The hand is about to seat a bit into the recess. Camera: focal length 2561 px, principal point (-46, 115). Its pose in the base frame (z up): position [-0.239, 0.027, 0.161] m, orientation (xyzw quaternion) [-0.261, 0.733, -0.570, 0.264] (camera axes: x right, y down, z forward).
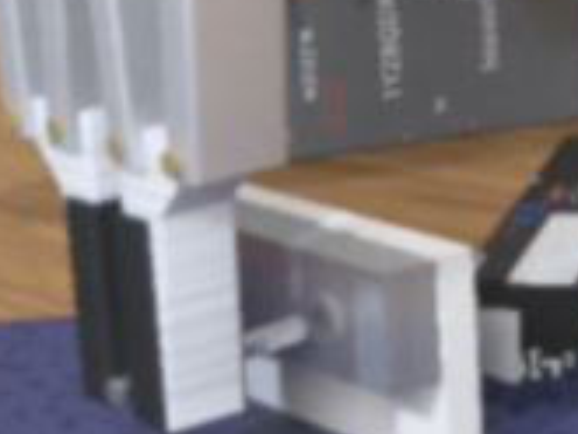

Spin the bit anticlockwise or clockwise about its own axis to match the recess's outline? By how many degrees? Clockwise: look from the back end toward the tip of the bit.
Can't tell exactly from this view: somewhere between 7° clockwise and 46° anticlockwise. A closer look or another angle would help.
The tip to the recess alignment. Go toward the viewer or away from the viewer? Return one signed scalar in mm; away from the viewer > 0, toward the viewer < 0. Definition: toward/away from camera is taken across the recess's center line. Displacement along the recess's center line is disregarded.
0
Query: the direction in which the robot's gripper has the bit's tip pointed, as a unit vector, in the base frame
[-0.15, -0.99, 0.00]
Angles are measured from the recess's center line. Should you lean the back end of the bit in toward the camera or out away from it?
away
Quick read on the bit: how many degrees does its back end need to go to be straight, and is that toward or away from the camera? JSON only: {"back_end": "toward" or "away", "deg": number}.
{"back_end": "away", "deg": 8}
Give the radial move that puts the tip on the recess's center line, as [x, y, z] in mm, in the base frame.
[0.0, 0.0, 0.6]
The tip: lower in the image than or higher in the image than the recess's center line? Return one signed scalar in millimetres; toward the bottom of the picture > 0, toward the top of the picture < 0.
+1
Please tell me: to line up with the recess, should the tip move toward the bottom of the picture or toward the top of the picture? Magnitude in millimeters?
up, 1 mm
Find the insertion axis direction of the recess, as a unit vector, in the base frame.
[-0.30, -0.95, 0.00]
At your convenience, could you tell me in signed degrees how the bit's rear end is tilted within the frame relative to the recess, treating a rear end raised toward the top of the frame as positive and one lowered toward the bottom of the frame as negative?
-3°
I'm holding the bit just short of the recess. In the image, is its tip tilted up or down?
Up
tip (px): (299, 328)
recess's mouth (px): (318, 319)
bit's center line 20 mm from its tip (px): (214, 358)
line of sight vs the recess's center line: 56°
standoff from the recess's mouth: 4 mm
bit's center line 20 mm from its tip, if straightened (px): (202, 354)
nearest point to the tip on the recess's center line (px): (298, 324)
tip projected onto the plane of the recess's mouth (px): (319, 322)
